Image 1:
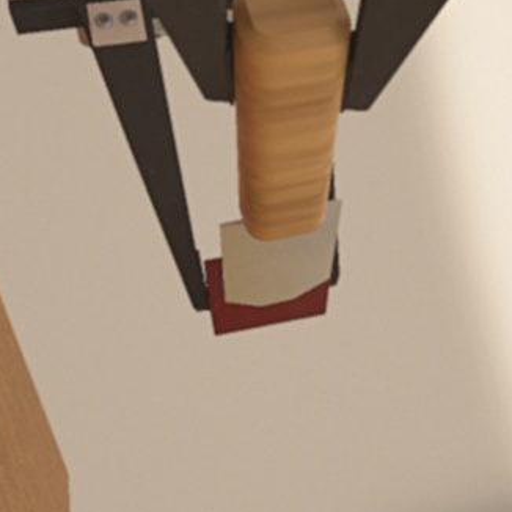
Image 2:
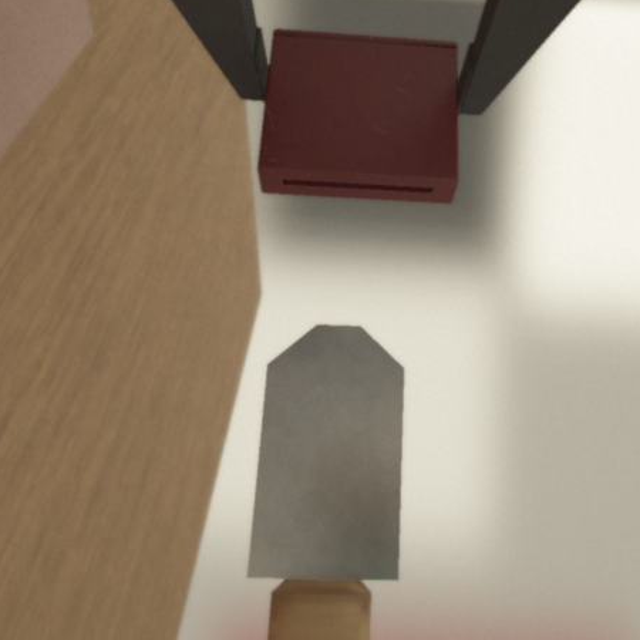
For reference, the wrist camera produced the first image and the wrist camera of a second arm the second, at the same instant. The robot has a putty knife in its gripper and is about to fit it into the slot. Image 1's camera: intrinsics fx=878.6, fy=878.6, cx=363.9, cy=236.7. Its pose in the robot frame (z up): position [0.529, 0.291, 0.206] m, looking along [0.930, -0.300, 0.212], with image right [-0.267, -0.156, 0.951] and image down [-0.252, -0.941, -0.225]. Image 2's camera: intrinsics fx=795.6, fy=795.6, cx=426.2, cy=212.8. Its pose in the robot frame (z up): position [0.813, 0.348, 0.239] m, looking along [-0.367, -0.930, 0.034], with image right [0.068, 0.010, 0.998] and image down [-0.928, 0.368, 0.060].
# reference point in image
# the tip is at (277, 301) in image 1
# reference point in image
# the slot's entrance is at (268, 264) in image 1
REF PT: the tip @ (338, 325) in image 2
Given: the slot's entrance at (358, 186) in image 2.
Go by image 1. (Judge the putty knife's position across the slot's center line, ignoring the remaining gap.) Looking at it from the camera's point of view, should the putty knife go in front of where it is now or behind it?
behind
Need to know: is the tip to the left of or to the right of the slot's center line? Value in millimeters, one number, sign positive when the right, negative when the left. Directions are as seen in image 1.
2
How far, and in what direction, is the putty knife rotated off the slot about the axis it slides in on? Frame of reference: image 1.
2 degrees counterclockwise
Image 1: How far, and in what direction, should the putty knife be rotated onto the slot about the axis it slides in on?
2 degrees clockwise
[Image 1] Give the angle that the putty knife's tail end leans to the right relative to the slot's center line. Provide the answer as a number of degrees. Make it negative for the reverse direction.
1
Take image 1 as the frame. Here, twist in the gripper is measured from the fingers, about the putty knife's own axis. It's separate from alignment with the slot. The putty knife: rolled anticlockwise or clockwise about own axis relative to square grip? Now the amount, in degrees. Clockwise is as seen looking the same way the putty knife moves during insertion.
Anticlockwise, 17 degrees
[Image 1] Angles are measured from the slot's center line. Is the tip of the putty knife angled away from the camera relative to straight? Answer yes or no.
yes
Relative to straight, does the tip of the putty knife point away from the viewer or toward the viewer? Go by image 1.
away
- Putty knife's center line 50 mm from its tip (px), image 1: (282, 199)
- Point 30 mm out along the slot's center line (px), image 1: (268, 206)
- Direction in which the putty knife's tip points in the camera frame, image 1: [-0.11, 0.47, 0.87]
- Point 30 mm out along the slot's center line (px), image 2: (349, 350)
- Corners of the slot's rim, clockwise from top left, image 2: (282, 179), (433, 188), (432, 193), (283, 184)
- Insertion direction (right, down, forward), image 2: [0.01, -0.91, 0.42]
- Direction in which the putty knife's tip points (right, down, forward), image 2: [0.02, -0.93, 0.38]
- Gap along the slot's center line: 19 mm
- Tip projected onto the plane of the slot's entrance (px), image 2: (344, 233)
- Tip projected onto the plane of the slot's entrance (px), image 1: (276, 333)
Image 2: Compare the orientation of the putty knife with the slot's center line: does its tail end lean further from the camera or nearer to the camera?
Further
